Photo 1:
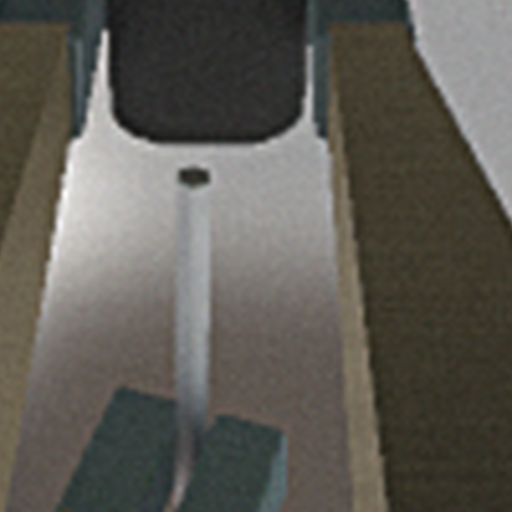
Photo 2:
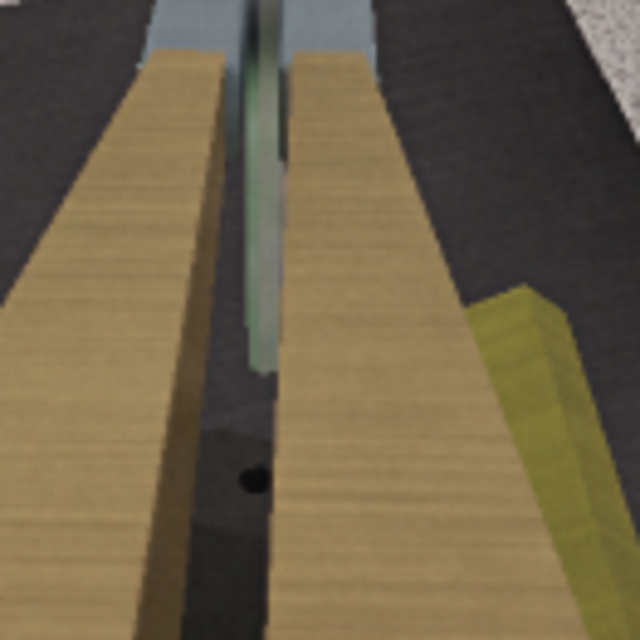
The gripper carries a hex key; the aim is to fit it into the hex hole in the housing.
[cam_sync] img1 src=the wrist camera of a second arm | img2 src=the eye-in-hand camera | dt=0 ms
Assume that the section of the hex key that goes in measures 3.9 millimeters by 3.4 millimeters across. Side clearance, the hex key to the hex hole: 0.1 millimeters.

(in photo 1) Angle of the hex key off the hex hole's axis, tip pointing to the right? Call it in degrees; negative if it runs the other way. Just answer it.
1
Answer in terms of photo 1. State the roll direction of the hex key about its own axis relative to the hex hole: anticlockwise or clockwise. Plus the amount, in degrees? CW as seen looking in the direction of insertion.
Can't tell exactly from this view: probably between 8° clockwise and 31° anticlockwise. A closer look or another angle would help.
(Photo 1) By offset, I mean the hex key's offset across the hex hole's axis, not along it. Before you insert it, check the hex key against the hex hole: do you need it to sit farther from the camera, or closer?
Closer
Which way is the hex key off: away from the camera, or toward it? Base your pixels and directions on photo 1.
away
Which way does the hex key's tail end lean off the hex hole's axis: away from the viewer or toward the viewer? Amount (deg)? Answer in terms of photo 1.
2° toward
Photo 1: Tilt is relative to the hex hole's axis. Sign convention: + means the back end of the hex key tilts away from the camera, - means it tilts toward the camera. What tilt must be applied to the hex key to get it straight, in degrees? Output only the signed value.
+2
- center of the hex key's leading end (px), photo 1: (193, 175)
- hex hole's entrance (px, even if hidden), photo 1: (189, 110)
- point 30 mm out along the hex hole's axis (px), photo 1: (194, 335)
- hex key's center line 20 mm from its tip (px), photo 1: (193, 323)
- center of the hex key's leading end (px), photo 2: (266, 363)
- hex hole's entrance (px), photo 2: (257, 478)
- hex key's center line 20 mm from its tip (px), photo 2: (266, 194)
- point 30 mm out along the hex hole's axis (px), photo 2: (255, 219)
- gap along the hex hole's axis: 11.2 mm
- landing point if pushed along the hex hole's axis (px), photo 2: (266, 456)
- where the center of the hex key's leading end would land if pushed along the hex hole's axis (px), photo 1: (192, 89)
